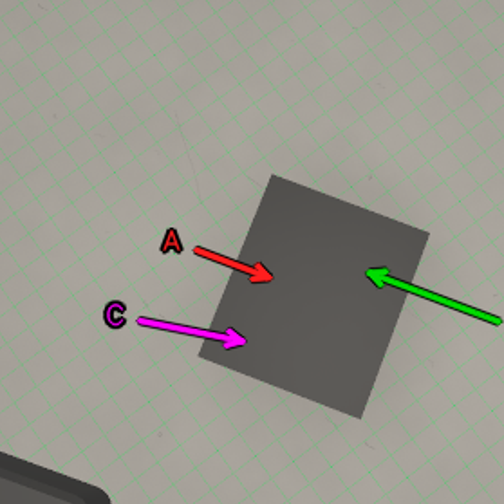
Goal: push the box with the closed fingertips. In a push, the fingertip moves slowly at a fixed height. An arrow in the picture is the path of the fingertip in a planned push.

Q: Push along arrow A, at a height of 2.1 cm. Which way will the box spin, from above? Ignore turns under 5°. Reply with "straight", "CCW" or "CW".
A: straight
